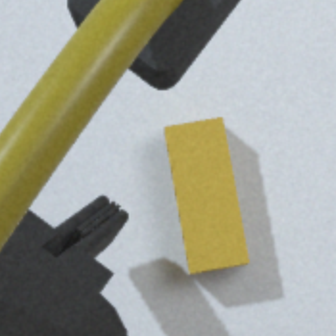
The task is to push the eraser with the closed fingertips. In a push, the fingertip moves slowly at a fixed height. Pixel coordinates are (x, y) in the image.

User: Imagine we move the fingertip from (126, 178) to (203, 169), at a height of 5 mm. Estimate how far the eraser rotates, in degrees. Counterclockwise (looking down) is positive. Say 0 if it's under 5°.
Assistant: -34
